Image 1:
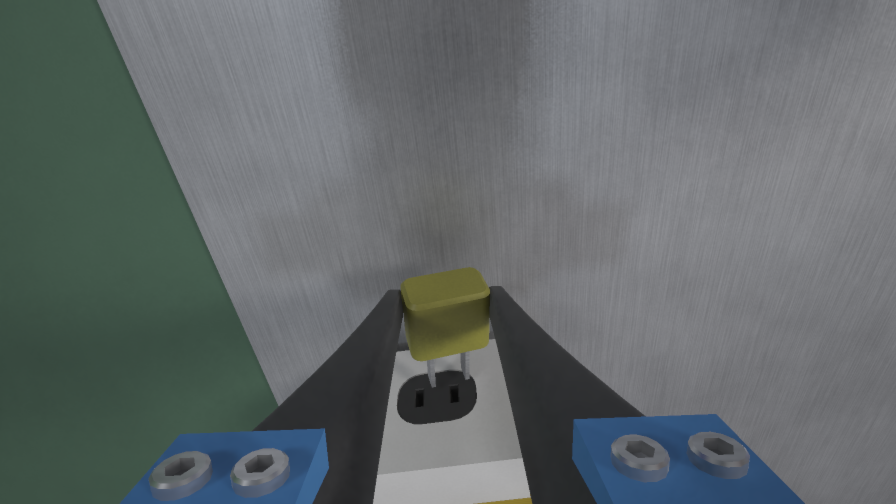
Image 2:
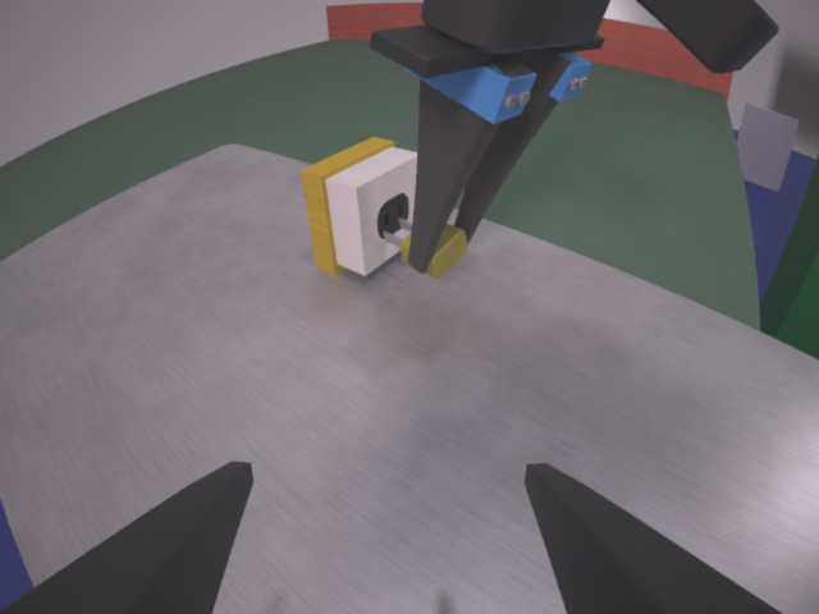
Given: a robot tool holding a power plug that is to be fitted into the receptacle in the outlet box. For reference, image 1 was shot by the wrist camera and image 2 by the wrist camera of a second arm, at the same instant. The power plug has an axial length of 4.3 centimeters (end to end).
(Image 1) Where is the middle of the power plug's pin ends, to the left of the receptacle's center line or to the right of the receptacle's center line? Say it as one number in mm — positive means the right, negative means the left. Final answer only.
6
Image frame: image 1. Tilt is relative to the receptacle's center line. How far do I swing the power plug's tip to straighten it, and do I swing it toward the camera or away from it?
2°, toward the camera
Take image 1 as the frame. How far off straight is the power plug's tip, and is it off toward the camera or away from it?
2°, away from the camera
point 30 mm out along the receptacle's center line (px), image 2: [438, 230]
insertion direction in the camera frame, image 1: [0.15, 0.83, 0.53]
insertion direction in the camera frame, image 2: [-0.80, -0.36, 0.48]
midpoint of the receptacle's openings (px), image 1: [436, 395]
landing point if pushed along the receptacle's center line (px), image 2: [389, 228]
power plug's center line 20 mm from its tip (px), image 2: [418, 240]
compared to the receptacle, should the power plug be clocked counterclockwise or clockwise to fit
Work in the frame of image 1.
clockwise
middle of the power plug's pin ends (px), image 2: [392, 229]
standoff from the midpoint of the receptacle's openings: 2 mm
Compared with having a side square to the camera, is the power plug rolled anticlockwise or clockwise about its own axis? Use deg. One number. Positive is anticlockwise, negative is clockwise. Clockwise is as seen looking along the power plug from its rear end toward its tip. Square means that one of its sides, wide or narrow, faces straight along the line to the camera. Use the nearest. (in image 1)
13
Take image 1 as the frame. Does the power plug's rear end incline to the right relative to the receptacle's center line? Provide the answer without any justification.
yes
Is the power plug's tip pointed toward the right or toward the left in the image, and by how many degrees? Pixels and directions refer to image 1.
Toward the left, 7°
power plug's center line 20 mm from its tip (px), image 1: [446, 337]
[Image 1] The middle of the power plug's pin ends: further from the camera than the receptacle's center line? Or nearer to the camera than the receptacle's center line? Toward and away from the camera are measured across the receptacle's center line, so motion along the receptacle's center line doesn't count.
further
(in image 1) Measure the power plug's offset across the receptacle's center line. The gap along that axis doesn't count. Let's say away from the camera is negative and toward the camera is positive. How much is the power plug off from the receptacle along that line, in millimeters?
-5 mm
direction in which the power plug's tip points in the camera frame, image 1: [0.03, 0.83, 0.55]
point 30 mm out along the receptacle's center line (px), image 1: [421, 333]
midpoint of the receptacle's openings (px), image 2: [394, 216]
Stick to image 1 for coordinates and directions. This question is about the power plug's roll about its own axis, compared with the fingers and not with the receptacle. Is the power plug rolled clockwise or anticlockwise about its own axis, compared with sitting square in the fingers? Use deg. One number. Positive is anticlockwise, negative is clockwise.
14
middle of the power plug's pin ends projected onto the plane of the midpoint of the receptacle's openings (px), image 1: [449, 382]
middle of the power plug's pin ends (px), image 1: [448, 377]
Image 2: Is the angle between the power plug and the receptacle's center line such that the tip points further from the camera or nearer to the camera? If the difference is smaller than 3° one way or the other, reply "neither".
further
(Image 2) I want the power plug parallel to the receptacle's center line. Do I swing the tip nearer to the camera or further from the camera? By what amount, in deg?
6° nearer
